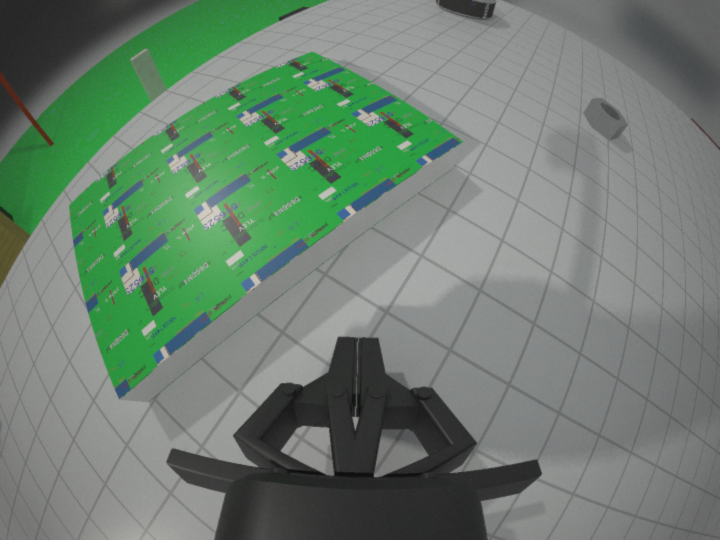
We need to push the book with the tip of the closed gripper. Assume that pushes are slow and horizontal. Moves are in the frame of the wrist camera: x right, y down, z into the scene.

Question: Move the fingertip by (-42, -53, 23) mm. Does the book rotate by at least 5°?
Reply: No

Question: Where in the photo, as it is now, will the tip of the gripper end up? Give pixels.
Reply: (270, 226)

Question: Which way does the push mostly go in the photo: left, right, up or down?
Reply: up

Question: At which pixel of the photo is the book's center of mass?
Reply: (233, 175)

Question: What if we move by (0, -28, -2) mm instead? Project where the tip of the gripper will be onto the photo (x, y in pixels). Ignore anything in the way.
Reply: (357, 281)

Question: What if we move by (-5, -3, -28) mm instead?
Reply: (339, 364)
